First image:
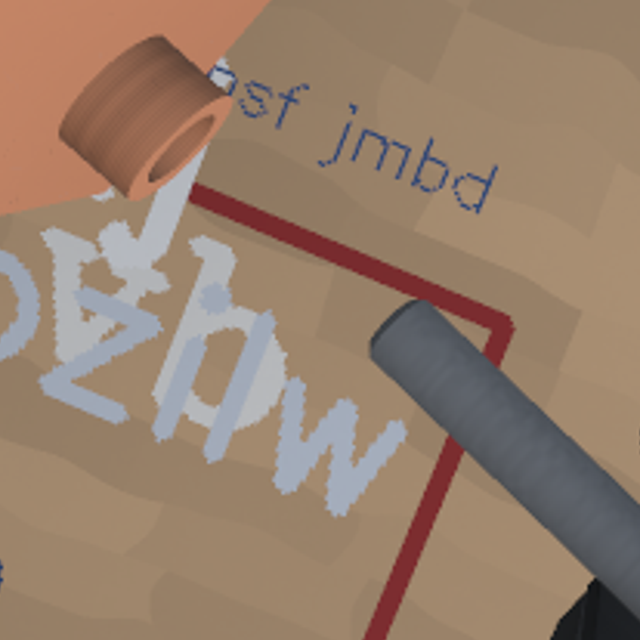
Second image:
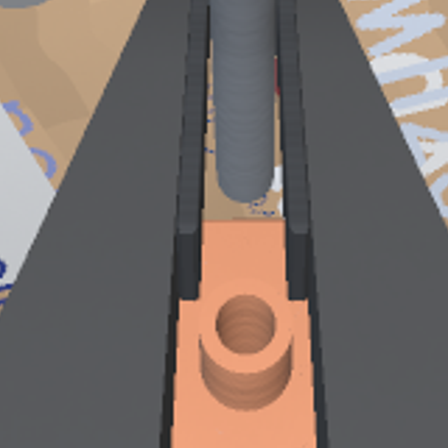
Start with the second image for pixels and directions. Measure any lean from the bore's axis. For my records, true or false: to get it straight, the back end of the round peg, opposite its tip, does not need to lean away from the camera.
False
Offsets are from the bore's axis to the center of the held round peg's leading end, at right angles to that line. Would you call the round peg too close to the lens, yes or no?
No
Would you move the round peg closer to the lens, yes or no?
Yes
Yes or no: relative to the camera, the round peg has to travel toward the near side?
Yes
